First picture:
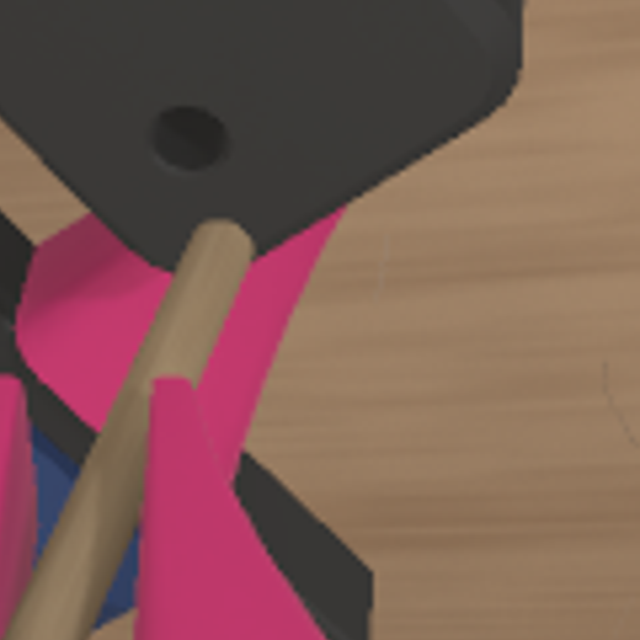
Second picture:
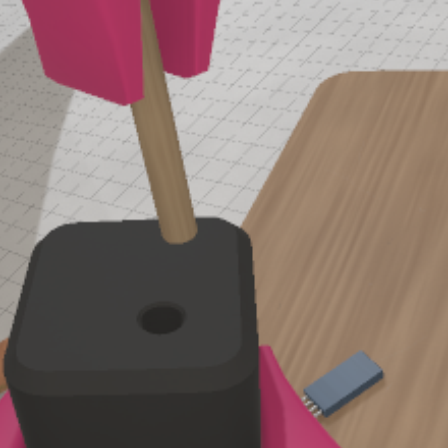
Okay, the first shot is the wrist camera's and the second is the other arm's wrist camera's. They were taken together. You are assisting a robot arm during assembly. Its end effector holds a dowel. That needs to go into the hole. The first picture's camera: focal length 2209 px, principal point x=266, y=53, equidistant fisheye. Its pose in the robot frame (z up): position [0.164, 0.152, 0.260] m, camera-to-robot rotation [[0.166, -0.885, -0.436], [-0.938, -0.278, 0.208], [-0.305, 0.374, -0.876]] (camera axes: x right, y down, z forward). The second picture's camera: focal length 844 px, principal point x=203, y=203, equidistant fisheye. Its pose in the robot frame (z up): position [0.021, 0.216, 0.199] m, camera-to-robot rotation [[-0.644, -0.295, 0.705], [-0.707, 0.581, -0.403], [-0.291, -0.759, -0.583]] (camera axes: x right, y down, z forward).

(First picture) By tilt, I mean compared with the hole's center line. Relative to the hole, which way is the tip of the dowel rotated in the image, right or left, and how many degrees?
Right, 8 degrees
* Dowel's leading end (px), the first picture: x=222, y=246
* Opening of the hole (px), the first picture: x=187, y=142
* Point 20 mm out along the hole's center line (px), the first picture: x=143, y=322
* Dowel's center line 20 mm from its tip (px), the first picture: x=134, y=441
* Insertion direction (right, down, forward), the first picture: [0.11, -0.52, 0.85]
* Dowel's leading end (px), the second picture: x=179, y=231
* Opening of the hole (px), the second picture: x=161, y=317
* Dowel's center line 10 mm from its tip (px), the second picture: x=163, y=162
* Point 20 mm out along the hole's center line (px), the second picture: x=145, y=176
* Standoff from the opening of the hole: 11 mm
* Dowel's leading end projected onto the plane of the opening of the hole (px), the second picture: x=186, y=303
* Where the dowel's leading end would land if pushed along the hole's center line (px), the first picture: x=242, y=153
